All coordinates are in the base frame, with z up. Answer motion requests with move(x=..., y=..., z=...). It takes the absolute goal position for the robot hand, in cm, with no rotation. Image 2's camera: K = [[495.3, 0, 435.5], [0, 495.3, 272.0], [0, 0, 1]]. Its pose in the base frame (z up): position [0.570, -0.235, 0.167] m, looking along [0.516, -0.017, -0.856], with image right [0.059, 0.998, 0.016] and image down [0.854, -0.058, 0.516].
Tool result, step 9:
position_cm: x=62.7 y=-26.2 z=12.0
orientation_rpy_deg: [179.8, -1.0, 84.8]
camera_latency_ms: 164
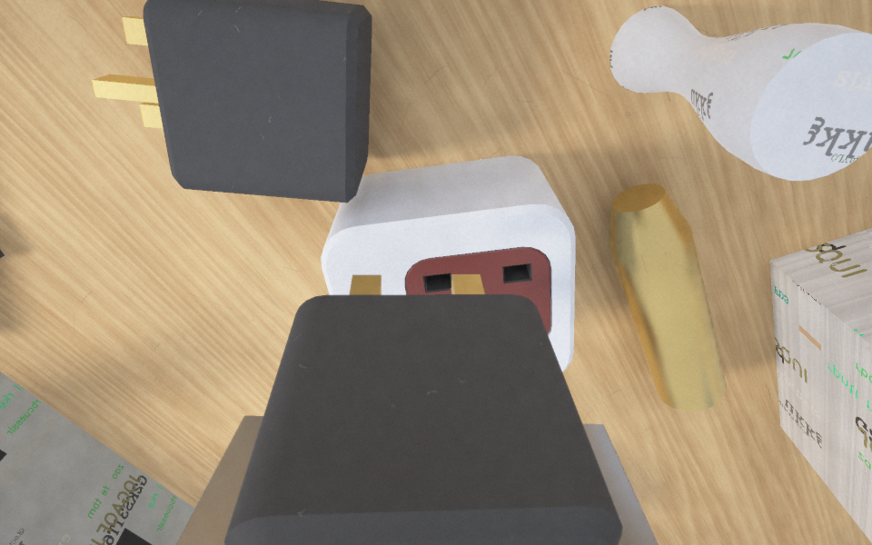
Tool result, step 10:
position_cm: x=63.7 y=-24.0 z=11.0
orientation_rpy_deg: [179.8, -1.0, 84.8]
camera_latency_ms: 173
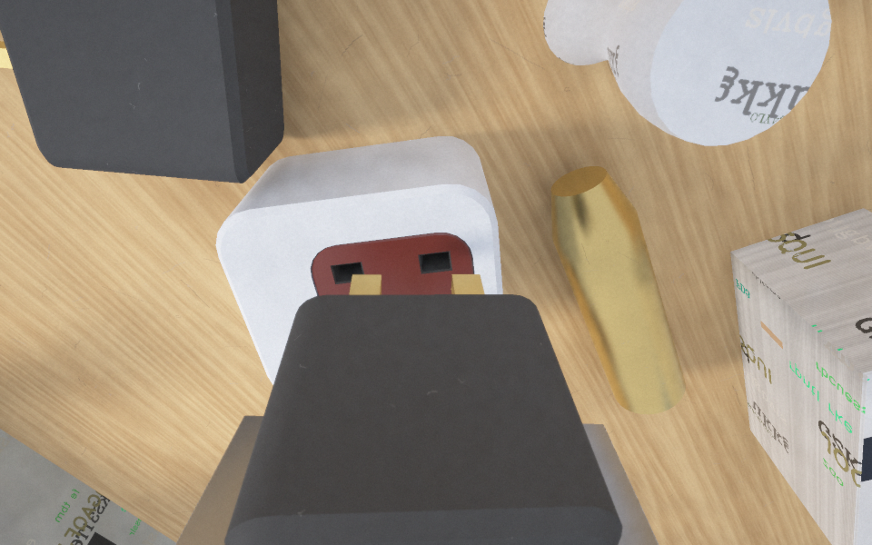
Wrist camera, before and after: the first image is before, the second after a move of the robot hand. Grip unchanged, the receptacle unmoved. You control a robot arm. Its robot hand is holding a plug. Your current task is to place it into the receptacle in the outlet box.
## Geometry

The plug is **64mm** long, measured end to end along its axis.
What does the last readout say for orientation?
[179.8, -1.0, 84.8]
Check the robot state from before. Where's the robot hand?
x=63.7 y=-24.0 z=11.0
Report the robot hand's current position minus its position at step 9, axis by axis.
x=1.0 y=2.2 z=-1.0
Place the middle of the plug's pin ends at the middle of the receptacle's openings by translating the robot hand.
move(x=64.0, y=-24.5, z=9.8)
